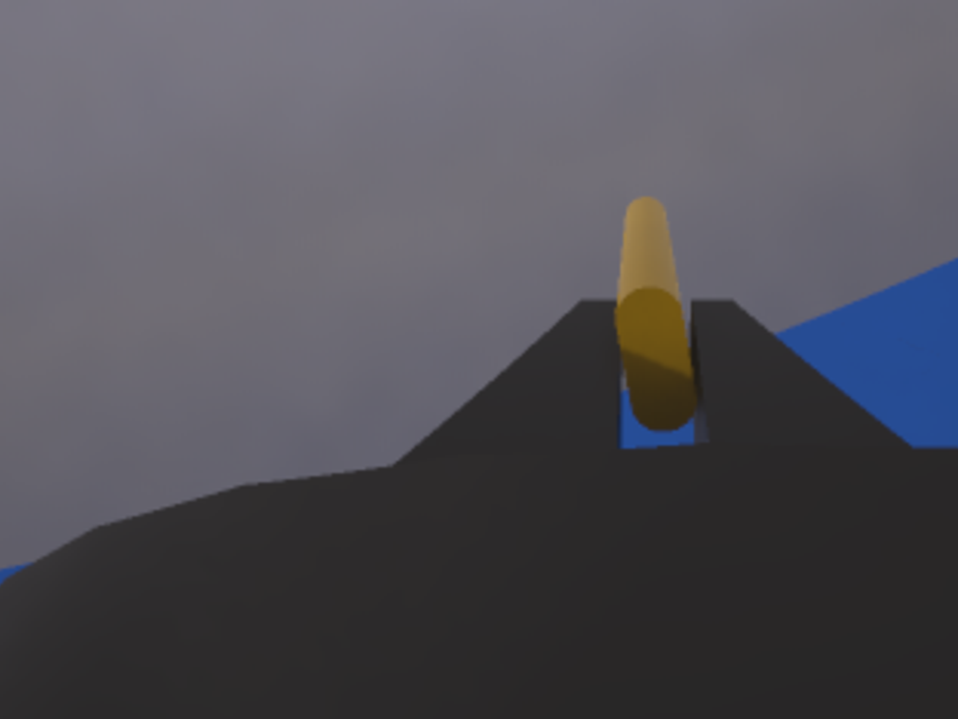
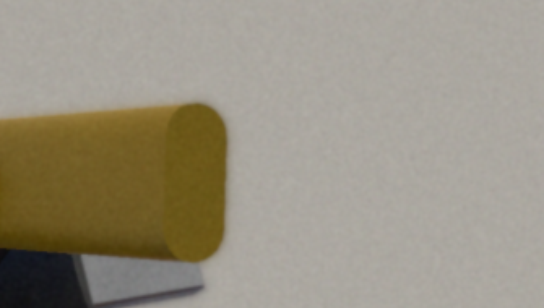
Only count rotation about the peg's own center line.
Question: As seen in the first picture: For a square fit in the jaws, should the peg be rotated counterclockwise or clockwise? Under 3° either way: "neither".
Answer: clockwise

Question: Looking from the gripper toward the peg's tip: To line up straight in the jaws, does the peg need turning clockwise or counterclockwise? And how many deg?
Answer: clockwise, 9°

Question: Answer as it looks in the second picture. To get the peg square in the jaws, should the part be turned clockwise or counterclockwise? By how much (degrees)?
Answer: counterclockwise, 9°
